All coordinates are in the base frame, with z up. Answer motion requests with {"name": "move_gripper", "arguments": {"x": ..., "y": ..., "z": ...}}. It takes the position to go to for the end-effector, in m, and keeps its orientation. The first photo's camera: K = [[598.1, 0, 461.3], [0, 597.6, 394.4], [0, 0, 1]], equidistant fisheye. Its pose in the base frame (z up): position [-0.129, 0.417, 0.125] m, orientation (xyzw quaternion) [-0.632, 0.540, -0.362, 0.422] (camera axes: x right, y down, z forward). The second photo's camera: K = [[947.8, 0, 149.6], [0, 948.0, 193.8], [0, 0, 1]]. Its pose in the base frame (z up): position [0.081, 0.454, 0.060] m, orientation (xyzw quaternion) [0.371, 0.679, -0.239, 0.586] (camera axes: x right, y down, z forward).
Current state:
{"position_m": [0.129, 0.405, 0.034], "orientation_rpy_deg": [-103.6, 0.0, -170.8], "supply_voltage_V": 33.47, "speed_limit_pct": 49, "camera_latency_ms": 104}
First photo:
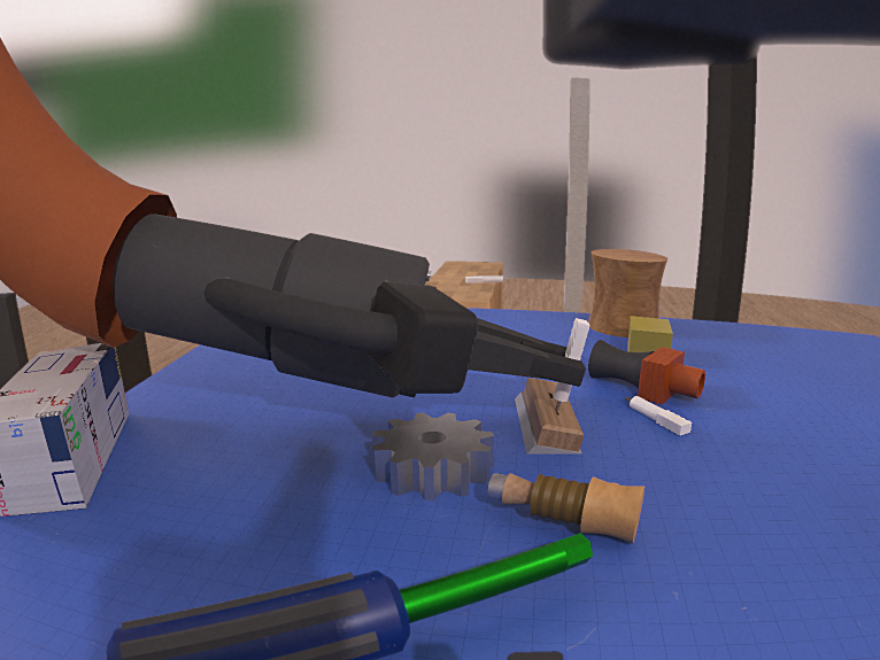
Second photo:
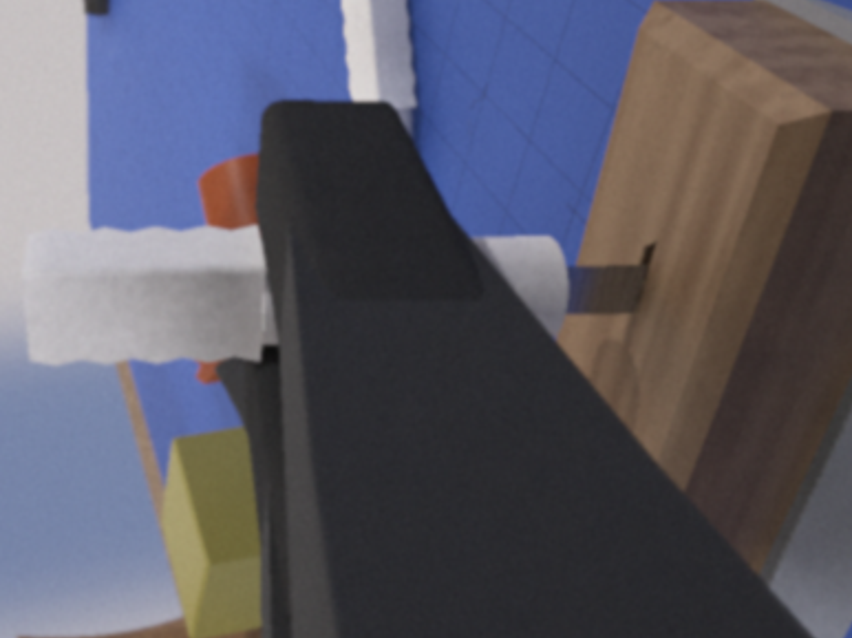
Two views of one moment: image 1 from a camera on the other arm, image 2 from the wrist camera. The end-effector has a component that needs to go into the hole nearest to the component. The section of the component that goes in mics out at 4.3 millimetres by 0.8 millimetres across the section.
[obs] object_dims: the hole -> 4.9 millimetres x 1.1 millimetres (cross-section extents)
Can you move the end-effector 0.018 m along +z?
{"name": "move_gripper", "arguments": {"x": 0.129, "y": 0.405, "z": 0.052}}

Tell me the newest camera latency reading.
104 ms

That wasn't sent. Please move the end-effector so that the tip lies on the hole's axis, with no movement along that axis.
{"name": "move_gripper", "arguments": {"x": 0.128, "y": 0.404, "z": 0.034}}
